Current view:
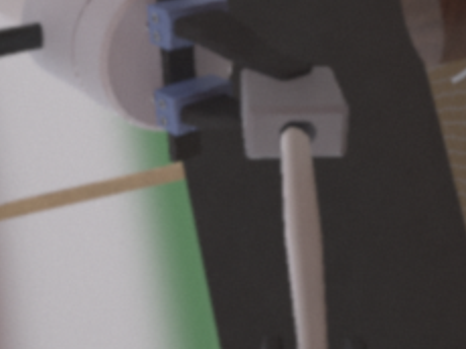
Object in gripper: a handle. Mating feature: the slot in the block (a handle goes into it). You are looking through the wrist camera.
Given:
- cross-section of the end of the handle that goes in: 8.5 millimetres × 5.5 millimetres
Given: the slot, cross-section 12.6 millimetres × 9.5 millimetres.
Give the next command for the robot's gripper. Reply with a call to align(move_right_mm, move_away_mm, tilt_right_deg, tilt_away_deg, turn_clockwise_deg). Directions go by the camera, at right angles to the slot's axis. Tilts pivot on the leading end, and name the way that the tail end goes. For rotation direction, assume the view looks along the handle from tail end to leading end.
align(1.0, 9.7, 4, 1, -19)
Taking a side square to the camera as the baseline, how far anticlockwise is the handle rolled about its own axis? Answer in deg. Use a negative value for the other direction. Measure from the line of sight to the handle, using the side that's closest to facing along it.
-25.0
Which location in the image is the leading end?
x=294, y=133
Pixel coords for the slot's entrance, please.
x=298, y=133
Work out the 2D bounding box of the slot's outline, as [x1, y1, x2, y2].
[279, 120, 316, 146]
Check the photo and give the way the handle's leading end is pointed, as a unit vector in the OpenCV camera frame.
[0.01, -0.33, 0.94]
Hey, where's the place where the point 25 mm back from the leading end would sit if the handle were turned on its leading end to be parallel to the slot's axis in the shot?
x=305, y=175
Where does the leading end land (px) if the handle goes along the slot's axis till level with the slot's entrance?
x=288, y=108
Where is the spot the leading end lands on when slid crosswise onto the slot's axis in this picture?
x=304, y=159
